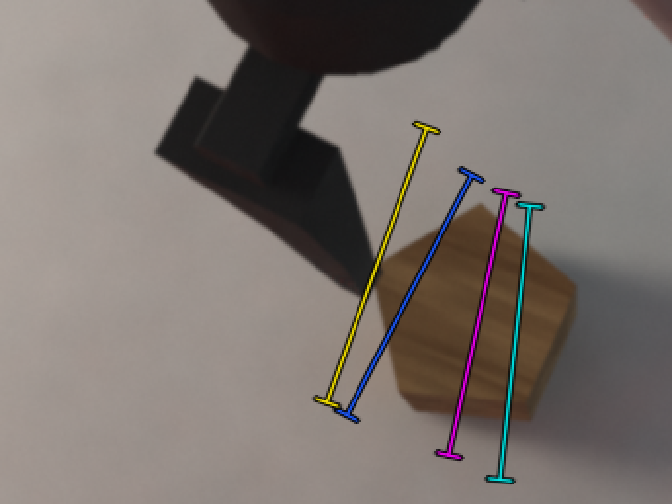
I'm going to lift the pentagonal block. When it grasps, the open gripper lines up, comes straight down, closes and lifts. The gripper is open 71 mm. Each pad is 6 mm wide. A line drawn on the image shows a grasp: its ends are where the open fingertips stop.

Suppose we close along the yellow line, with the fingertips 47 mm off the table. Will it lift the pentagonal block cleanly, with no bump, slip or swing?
No
